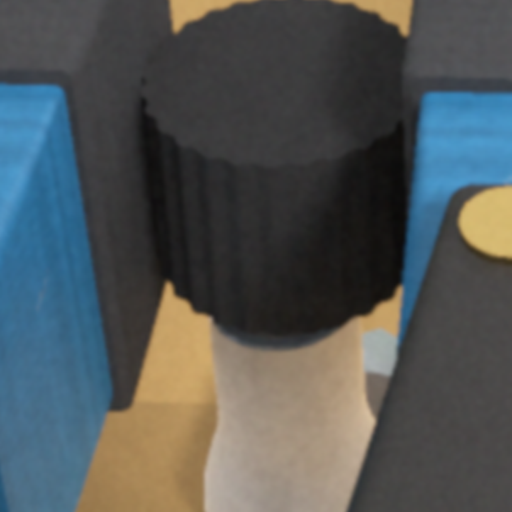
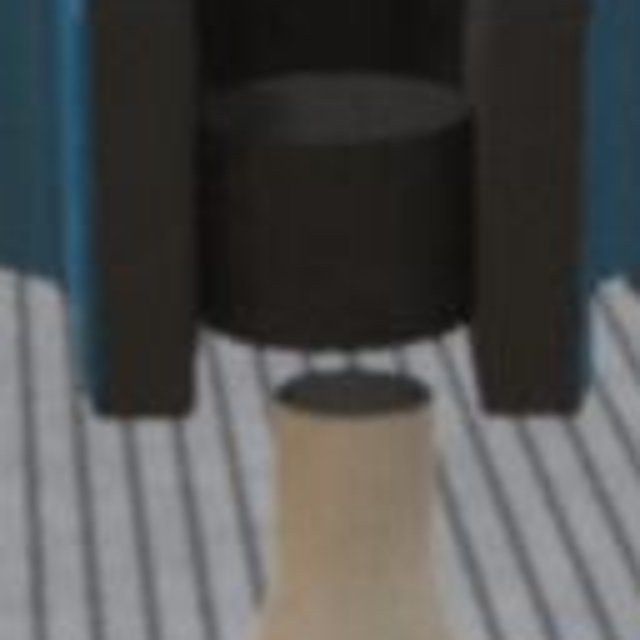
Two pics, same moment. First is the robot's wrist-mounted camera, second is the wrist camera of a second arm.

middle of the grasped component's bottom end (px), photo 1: (291, 237)
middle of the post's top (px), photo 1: (283, 292)
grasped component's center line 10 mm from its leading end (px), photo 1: (285, 112)
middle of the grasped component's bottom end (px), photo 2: (338, 312)
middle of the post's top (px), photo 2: (353, 392)
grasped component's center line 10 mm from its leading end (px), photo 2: (333, 153)
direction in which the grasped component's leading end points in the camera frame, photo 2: [0.01, 0.92, 0.39]
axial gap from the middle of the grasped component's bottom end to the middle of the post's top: 0.51 cm
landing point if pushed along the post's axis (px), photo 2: (338, 390)
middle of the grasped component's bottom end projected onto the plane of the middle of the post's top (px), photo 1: (296, 296)

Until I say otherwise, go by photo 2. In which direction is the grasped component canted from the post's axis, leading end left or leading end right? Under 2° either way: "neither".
neither

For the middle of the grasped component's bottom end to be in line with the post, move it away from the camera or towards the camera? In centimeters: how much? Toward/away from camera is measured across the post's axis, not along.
towards, 0.03 cm

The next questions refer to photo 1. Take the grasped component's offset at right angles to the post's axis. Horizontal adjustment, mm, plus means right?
-0.8 mm

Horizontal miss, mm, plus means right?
0.8 mm
